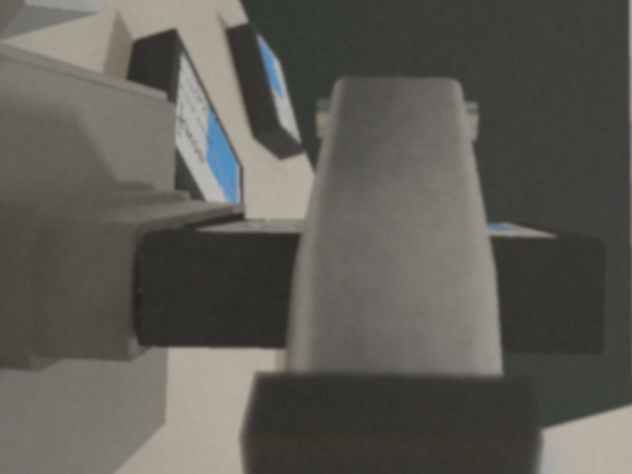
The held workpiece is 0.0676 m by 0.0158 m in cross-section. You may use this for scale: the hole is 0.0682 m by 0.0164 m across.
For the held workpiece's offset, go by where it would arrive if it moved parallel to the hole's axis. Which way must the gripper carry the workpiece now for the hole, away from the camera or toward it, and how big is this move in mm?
Away from the camera, 6 mm.
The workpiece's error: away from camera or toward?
Toward the camera.
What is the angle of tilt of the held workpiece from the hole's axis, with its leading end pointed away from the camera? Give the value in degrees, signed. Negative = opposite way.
-1.6
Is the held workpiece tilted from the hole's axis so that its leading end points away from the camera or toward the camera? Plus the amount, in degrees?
toward, 1.6°
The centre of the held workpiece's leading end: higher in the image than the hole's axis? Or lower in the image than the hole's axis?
lower
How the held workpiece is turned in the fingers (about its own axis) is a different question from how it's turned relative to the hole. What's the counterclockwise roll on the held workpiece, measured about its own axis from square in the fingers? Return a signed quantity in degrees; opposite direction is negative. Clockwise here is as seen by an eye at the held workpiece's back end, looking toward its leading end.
-27.0
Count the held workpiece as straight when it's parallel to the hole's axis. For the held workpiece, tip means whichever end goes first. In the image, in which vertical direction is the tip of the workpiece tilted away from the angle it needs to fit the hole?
Down
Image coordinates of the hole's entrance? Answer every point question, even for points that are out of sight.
[202, 264]
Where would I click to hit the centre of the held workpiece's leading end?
[201, 268]
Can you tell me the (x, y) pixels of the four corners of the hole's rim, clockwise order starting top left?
[139, 234], [245, 211], [242, 283], [135, 350]
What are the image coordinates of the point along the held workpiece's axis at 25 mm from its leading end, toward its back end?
[344, 271]
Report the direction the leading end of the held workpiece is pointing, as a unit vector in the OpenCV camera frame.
[-1.00, -0.02, -0.01]
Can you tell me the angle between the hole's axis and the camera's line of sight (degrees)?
75.2°
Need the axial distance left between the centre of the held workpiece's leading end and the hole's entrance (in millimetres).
1 mm
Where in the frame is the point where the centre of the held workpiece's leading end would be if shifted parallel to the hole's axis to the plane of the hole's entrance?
[193, 268]
